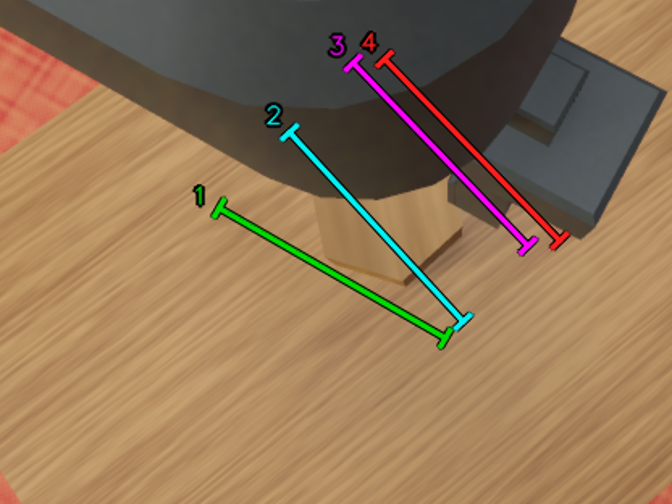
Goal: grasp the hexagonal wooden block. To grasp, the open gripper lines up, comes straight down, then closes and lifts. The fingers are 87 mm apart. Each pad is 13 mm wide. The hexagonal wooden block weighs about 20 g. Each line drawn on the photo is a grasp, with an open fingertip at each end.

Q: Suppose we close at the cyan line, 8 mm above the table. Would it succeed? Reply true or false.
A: true
